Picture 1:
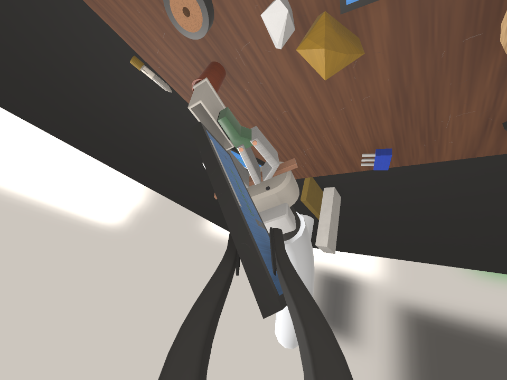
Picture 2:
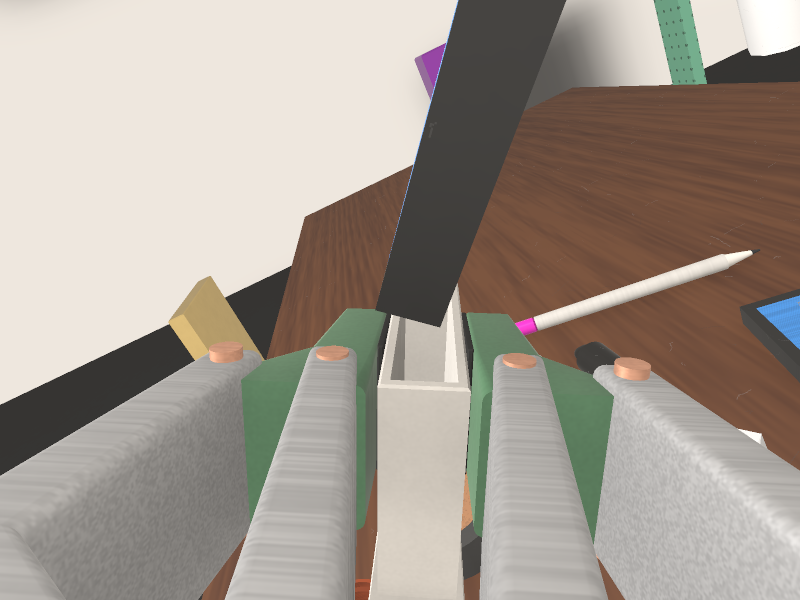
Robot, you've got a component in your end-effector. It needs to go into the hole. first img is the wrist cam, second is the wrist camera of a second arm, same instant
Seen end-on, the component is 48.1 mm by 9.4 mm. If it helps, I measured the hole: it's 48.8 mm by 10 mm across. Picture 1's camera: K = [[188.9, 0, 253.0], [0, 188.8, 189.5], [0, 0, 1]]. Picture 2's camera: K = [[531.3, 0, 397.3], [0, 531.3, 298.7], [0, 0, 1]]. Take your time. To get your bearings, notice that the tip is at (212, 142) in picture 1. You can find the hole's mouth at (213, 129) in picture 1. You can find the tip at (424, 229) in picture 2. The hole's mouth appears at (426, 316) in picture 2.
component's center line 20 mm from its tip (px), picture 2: (458, 119)
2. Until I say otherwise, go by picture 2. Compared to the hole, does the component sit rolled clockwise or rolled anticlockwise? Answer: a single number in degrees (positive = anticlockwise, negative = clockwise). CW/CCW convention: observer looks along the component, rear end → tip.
-2
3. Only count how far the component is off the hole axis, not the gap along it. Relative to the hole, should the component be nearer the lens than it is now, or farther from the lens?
Farther
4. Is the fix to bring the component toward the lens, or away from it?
Away from the lens, 2.4 mm.
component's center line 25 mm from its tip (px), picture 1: (221, 163)
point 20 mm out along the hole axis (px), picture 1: (211, 142)
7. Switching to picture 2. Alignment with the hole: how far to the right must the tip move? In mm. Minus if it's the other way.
0.9
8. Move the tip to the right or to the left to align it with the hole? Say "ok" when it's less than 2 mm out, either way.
ok
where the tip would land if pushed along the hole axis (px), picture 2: (421, 321)
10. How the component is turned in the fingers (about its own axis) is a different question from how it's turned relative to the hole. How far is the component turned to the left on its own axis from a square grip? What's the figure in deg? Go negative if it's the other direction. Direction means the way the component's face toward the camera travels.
-23
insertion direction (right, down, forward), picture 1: [-0.06, -0.75, 0.66]
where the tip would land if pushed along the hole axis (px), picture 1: (214, 131)
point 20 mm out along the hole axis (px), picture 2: (430, 211)
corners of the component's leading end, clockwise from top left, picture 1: (190, 128), (200, 121), (229, 154), (221, 159)
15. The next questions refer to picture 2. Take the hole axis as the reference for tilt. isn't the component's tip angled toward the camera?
no
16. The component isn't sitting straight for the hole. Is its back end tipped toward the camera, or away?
Toward
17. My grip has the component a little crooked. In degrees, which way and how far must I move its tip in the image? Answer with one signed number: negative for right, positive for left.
-13°
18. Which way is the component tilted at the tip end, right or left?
Left
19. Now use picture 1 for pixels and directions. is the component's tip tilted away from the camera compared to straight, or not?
no
